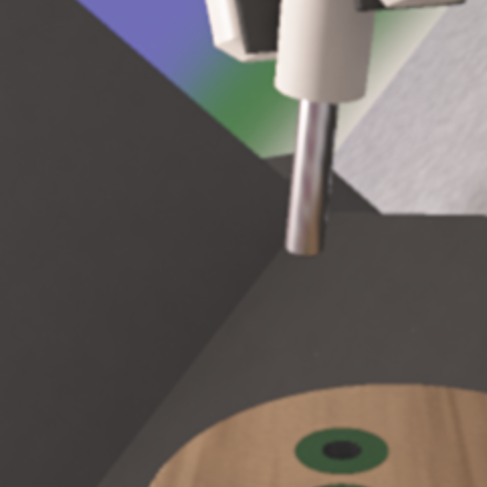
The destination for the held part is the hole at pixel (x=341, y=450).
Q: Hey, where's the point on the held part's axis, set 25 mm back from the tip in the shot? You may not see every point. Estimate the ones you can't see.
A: x=328, y=17

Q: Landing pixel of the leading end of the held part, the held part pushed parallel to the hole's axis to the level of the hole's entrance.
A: x=306, y=412

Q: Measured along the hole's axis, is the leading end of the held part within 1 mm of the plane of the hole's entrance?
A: No

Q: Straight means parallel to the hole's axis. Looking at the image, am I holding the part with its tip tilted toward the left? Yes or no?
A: Yes

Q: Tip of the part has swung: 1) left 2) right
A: 1

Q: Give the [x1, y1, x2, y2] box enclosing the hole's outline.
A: [321, 440, 361, 460]

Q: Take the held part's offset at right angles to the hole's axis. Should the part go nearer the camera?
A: Yes

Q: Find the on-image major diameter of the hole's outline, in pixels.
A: 40 px

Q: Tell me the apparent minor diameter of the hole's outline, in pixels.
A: 20 px

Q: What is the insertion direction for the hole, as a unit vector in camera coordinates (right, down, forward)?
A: [0.00, 0.94, 0.34]

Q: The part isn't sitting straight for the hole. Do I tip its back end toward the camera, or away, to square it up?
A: Away

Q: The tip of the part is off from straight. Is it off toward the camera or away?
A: away

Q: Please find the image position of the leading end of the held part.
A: x=304, y=251

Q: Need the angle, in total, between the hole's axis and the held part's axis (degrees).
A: 10 degrees
